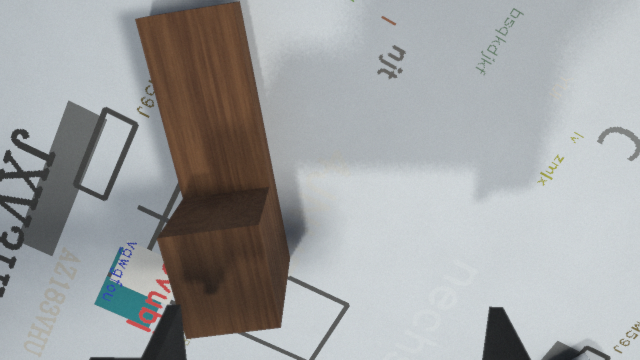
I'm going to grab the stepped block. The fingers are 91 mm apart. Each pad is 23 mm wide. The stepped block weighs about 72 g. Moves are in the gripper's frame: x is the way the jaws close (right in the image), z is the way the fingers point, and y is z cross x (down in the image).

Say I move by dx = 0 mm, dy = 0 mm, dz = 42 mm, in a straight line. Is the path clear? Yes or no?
No

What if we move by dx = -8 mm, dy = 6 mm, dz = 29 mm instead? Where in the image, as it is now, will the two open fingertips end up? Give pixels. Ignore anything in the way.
(184, 297) and (436, 299)
